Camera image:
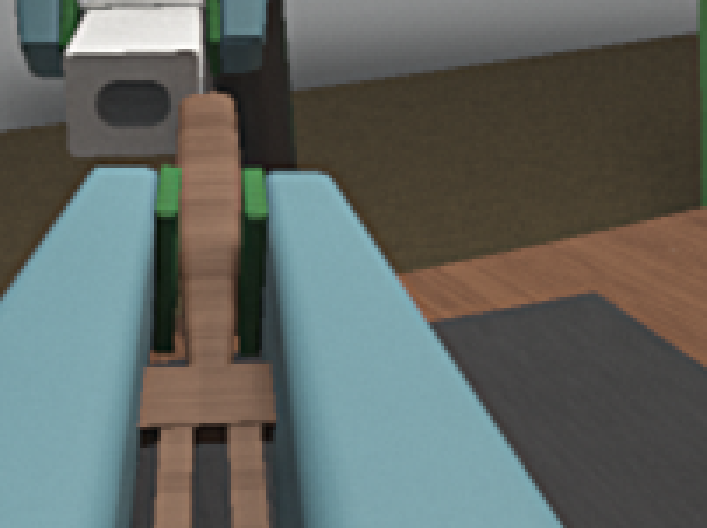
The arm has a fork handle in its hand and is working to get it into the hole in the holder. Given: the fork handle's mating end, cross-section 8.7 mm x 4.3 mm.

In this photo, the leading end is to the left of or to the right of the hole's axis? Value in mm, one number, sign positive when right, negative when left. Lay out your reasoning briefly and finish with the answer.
Leading end at (206, 101), hole at (133, 103)
Gap along the axis ≈ 0.5 mm
Pushed straight in, it lands at (206, 100)
Its miss has a component of 72.5 px right
Scale that way ≈ 6.28 px/mm
Offset = 72.5 / 6.28 = 11.5 mm
Answer: 11.5
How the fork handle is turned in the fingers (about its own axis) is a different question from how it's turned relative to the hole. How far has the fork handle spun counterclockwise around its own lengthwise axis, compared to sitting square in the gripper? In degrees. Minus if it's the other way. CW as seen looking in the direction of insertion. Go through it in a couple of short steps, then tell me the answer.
Across its leading end, its midline runs from (190, 102) to (223, 100)
Square in the fingers, that would run from (190, 101) to (223, 102)
So it's rolled about 4° counterclockwise
Answer: 4
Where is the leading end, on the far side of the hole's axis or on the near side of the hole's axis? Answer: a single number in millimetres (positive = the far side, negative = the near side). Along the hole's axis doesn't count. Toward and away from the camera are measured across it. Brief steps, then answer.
Leading end at (206, 101), hole at (133, 103)
Gap along the axis ≈ 0.5 mm
Pushed straight in, it lands at (206, 100)
Its miss has a component of 11.7 px to the near side
Scale that way ≈ 6.05 px/mm
Offset = 11.7 / 6.05 = 1.9 mm
Answer: -1.9
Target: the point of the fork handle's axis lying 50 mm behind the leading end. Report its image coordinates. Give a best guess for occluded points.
(208, 213)
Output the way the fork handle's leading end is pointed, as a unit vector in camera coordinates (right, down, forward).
[0.01, -0.23, 0.97]
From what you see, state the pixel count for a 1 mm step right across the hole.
6.3
